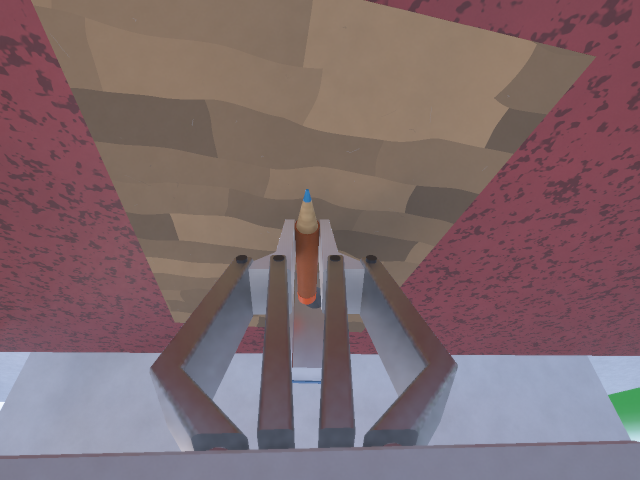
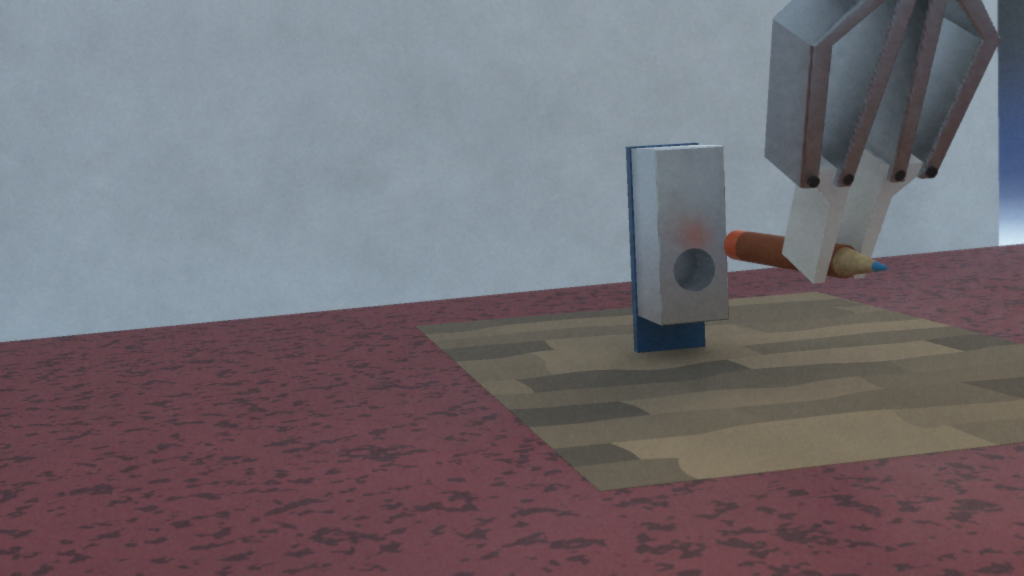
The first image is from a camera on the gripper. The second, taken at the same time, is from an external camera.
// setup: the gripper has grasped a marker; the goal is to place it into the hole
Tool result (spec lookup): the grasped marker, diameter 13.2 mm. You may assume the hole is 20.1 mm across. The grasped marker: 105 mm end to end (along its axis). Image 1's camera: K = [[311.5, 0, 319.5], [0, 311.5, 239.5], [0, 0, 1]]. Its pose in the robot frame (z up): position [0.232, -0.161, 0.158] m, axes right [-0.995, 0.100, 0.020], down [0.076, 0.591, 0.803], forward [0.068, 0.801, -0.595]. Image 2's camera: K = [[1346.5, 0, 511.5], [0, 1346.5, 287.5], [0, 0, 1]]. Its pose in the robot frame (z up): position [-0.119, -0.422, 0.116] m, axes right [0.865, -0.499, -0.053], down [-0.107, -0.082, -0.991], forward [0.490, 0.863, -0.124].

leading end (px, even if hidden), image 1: (306, 296)
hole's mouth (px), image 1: (313, 297)
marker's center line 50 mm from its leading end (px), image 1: (307, 257)
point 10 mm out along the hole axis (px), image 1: (316, 291)
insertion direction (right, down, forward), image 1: [-0.20, 0.59, 0.78]
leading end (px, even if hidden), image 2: (735, 244)
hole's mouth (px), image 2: (694, 269)
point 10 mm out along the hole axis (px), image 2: (702, 272)
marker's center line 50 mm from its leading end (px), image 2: (800, 254)
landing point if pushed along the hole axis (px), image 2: (714, 240)
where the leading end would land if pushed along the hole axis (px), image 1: (301, 311)
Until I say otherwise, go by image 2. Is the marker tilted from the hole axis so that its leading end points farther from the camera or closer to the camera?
closer
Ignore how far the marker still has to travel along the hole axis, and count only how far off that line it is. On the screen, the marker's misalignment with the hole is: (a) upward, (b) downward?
(a) upward
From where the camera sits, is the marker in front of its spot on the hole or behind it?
behind
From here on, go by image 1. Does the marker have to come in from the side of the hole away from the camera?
No
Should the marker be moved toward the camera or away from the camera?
away from the camera
